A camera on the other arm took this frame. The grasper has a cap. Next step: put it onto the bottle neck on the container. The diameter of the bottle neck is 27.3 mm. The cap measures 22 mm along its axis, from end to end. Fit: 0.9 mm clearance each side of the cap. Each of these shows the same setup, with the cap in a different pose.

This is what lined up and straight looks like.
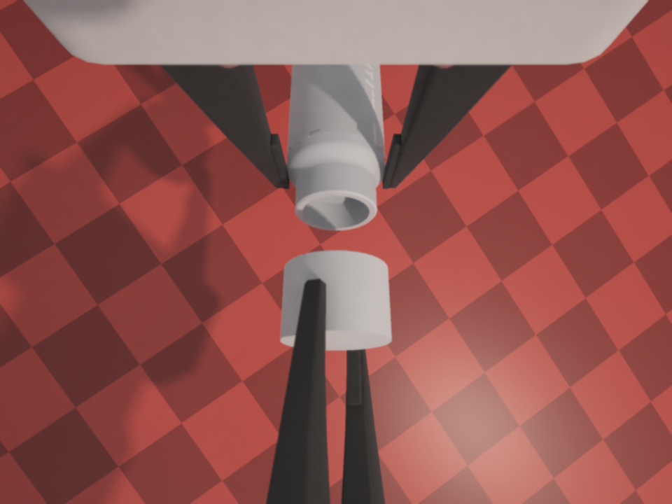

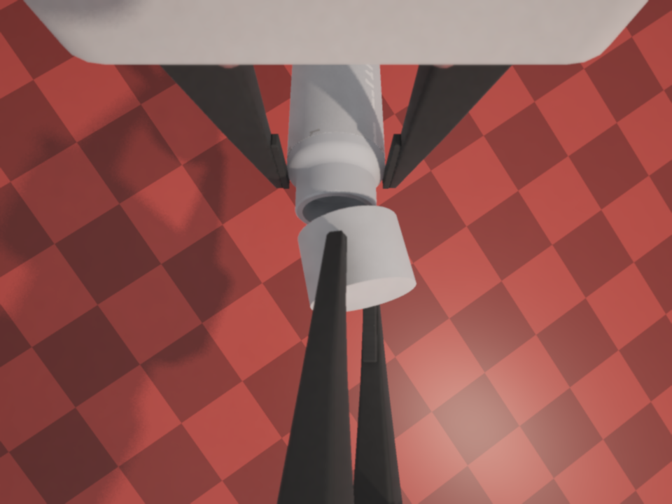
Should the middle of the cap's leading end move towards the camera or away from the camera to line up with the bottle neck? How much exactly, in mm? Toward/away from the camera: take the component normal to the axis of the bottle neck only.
Away, 2 mm
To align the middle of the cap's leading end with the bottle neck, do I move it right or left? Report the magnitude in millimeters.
Left, 4 mm
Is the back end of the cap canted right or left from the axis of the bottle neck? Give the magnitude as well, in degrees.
Right, 11.7 degrees
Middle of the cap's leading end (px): (347, 230)

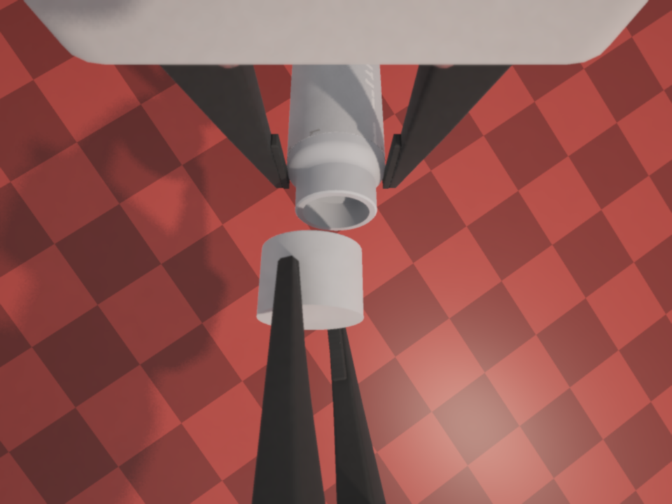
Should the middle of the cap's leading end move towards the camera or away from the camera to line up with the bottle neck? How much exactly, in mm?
Towards, 3 mm
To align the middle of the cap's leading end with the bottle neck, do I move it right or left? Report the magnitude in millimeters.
Right, 8 mm
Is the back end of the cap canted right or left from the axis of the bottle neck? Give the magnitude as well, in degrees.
0.0 degrees
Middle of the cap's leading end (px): (312, 251)

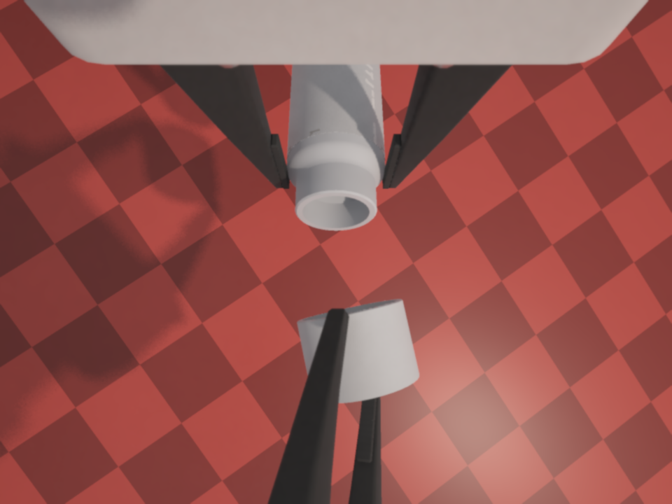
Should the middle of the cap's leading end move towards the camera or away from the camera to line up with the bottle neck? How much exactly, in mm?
0 mm
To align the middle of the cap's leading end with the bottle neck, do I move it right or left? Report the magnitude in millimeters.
Left, 4 mm
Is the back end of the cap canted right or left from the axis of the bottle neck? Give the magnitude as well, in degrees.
Right, 11.7 degrees
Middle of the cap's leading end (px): (349, 309)

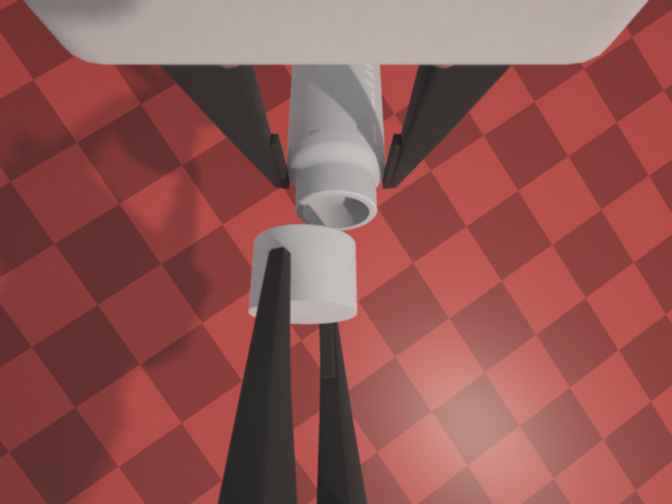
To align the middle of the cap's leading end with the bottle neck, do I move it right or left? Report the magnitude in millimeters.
Right, 10 mm
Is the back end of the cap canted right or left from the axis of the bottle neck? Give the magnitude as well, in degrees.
Right, 0.3 degrees
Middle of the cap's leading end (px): (305, 245)
